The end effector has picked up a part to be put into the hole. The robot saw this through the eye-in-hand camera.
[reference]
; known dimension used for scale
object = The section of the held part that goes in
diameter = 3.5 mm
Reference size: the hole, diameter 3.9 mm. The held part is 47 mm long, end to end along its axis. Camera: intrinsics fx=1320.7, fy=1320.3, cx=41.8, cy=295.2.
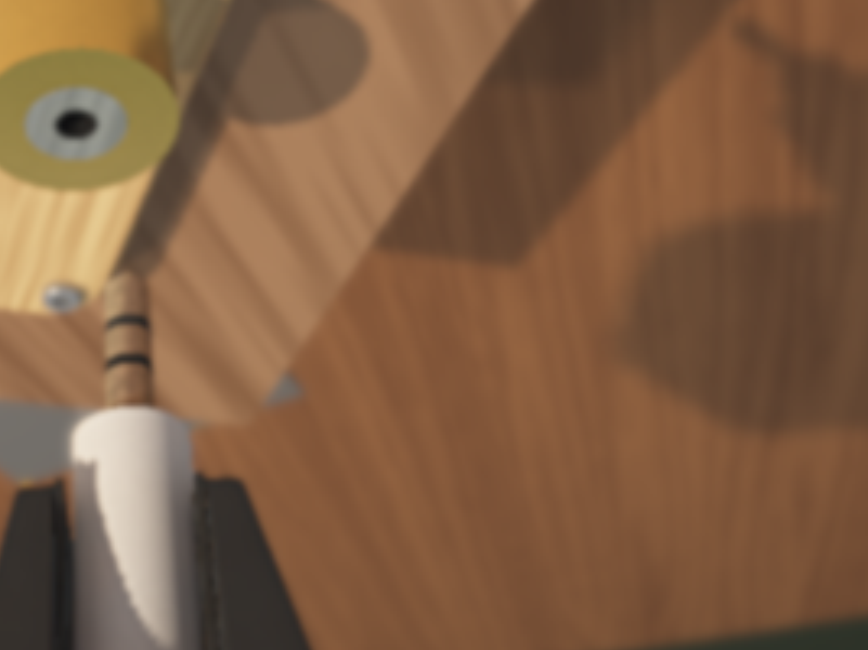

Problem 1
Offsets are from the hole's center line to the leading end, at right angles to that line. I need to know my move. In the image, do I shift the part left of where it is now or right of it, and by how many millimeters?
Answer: Left of it, 3.5 mm
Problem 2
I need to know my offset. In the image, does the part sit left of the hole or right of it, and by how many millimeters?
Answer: Right of it, 3.5 mm
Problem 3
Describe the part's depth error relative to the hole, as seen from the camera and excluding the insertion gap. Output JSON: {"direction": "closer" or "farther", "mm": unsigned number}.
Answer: {"direction": "closer", "mm": 1.1}
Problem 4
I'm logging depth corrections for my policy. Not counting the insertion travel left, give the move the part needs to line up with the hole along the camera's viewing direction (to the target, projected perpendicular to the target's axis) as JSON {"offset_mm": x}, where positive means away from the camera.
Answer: {"offset_mm": 1.1}
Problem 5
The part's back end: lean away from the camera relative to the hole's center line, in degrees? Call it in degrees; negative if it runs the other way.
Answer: -1
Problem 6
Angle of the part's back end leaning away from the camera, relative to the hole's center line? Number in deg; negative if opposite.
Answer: -1
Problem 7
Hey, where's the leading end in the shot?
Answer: (126,283)
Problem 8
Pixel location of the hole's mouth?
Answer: (76,124)
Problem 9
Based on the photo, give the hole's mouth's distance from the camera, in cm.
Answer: 11.5 cm
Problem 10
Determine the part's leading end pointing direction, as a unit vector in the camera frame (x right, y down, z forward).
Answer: [0.02, -0.79, 0.61]
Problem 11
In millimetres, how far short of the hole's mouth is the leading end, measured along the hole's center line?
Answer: 18.3 mm
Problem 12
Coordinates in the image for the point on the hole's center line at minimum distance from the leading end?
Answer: (81,293)
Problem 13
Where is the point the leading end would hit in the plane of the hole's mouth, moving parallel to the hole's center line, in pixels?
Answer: (116,113)
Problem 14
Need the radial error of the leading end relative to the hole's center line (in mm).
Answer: 3.7 mm
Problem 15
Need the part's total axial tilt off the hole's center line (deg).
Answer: 2°
